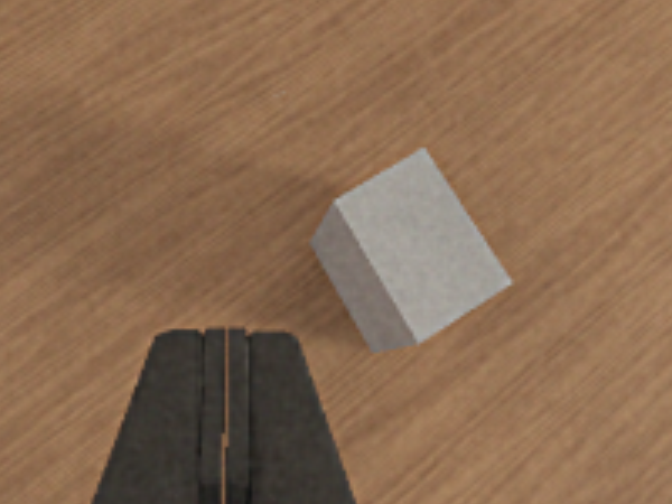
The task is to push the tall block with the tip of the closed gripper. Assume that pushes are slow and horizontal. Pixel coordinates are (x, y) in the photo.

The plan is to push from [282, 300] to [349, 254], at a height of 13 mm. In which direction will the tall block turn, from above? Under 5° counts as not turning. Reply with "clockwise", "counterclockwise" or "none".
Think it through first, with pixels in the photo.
In the photo, it goes mostly right.
The center of mass is at [396, 259]. Projected to the push's height, it's at [383, 268].
The push's line passes above the center of mass.
Pushing right, above the center of mass, turns it clockwise.
Answer: clockwise
